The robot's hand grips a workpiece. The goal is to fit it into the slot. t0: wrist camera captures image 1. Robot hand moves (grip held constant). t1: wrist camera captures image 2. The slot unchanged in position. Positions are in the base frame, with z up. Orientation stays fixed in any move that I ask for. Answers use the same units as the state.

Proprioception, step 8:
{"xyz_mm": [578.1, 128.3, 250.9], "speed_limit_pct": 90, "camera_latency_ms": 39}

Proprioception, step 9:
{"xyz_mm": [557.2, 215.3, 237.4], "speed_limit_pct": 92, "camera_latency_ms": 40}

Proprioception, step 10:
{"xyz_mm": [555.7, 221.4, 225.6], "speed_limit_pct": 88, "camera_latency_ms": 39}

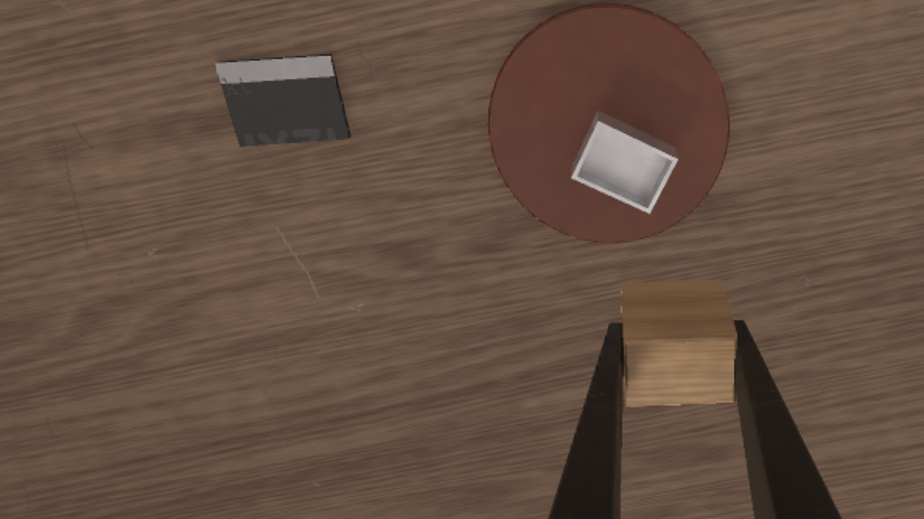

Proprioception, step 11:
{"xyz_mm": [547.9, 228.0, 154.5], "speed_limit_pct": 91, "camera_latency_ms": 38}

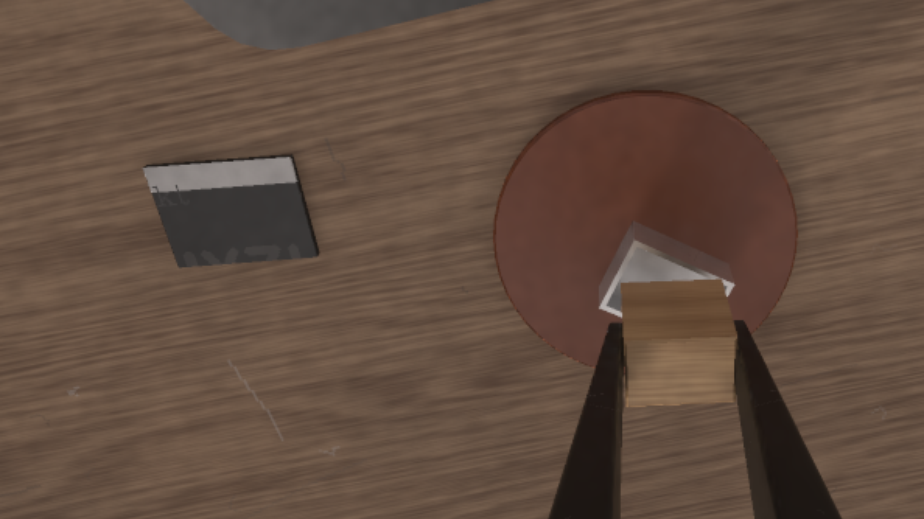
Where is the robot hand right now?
[547.9, 228.0, 154.5]
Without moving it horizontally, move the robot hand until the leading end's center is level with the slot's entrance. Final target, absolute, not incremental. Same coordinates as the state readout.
[547.9, 228.0, 145.6]
